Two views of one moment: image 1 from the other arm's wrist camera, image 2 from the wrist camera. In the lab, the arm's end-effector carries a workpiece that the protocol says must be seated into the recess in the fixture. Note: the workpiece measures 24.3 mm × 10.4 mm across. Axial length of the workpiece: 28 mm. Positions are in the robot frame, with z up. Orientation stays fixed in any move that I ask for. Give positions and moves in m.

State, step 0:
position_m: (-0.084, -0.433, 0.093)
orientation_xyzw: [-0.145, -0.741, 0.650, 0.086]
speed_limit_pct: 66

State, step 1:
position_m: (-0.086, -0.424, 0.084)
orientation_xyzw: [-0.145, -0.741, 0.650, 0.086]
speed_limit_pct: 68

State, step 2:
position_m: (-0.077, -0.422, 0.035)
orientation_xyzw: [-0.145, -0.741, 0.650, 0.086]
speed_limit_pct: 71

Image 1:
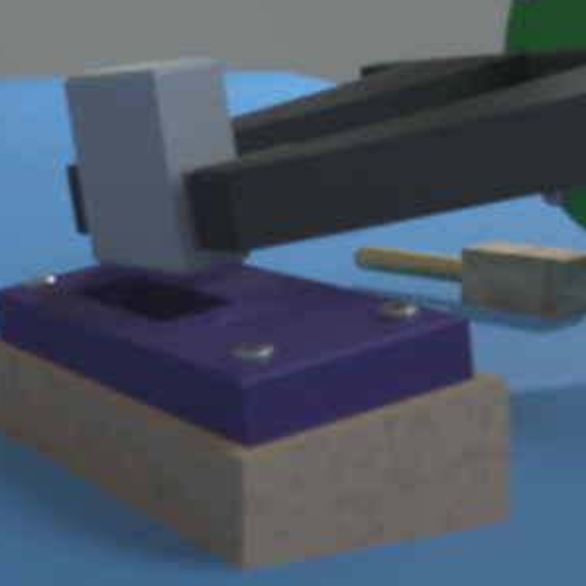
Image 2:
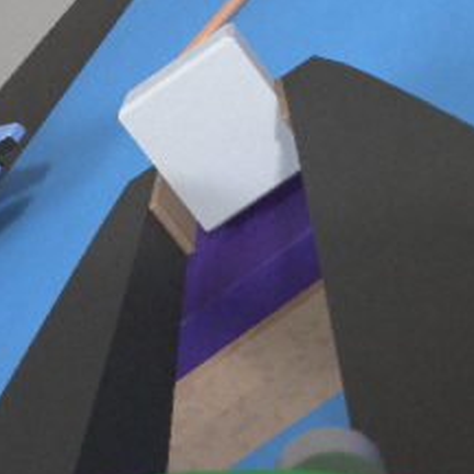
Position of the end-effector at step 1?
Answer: (-0.086, -0.424, 0.084)
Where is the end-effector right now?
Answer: (-0.077, -0.422, 0.035)
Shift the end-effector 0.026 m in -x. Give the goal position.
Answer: (-0.103, -0.422, 0.035)
